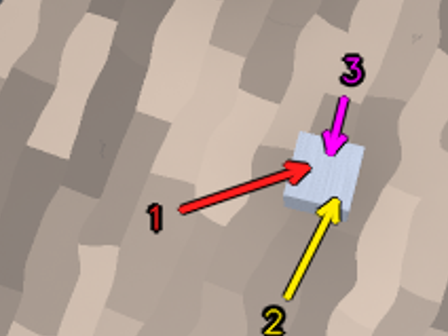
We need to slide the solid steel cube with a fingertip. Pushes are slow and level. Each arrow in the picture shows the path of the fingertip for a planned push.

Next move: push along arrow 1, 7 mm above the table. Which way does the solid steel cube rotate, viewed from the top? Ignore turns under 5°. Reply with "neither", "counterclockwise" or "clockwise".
clockwise
